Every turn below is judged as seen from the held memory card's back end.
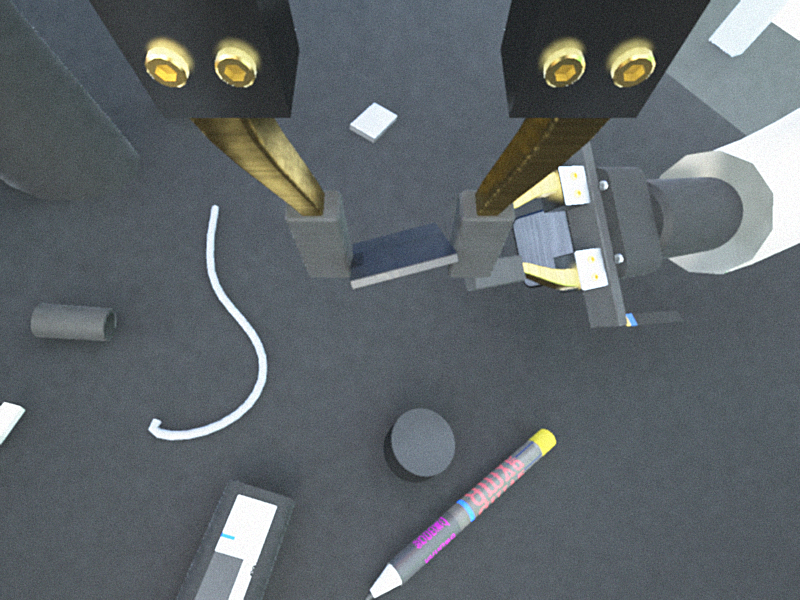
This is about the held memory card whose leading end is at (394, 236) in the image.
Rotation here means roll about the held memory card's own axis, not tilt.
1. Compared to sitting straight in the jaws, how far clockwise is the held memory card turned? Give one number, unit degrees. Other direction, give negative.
-14
